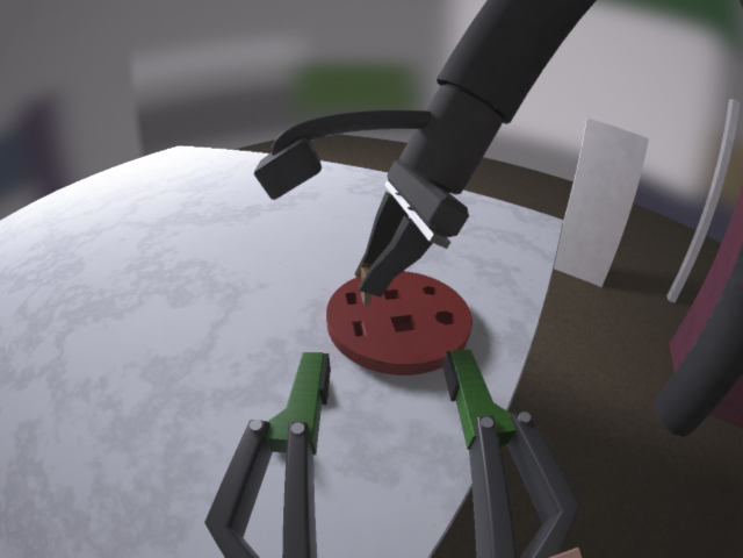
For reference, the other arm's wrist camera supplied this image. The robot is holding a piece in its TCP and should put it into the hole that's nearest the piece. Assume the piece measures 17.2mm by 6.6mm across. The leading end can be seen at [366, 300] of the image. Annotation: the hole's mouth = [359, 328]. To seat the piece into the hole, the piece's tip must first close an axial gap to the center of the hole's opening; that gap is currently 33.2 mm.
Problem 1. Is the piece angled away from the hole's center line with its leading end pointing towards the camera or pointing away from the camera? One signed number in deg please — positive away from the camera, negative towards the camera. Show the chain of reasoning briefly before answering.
If it were straight, the piece would be seen about 53° from end-on
It's seen about 53° from end-on
Its tail end leans 53 - 53 = 0°
Answer: 0
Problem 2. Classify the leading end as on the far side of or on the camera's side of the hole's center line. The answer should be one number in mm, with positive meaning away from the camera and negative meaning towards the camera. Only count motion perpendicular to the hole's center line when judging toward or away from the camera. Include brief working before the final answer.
Leading end at [366, 300], hole at [359, 328]
Gap along the axis ≈ 33.2 mm
Pushed straight in, it lands at [365, 327]
Its miss has a component of 1.0 px away from the camera
Scale that way ≈ 0.69 px/mm
Offset = 1.0 / 0.69 = 1.4 mm
Answer: 1.4
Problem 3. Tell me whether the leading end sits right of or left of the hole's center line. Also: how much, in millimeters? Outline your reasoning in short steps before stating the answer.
Leading end at [366, 300], hole at [359, 328]
Gap along the axis ≈ 33.2 mm
Pushed straight in, it lands at [365, 327]
Its miss has a component of 6.3 px right
Scale that way ≈ 1.03 px/mm
Offset = 6.3 / 1.03 = 6.1 mm
Answer: 6.1 mm right
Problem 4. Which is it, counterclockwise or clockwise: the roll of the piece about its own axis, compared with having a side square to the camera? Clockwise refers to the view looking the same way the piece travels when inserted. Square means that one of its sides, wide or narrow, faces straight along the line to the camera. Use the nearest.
counterclockwise
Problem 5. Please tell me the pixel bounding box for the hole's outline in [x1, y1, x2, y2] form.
[353, 321, 364, 335]
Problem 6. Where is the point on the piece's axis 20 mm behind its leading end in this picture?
[366, 282]
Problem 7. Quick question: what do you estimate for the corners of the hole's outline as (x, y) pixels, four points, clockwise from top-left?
[353, 322], [361, 321], [364, 334], [356, 335]
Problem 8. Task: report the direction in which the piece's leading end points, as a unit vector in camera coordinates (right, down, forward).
[-0.03, 0.83, 0.55]
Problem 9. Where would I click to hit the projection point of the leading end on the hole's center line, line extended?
[359, 301]
